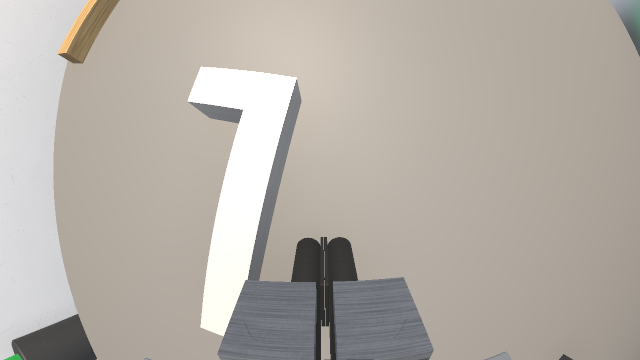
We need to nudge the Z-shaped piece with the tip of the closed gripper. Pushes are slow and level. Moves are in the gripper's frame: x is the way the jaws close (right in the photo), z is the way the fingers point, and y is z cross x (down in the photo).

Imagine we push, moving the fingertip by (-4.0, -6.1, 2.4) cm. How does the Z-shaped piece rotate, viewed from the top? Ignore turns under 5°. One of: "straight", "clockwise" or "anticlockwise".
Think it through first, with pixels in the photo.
The push goes from (324, 257) to (235, 111).
In the photo, it goes mostly up.
The center of mass is at (248, 209). Projected to the push's height, it's at (252, 208).
The push's line passes right of the center of mass.
Pushing up, right of the center of mass, turns it counterclockwise.
Answer: anticlockwise
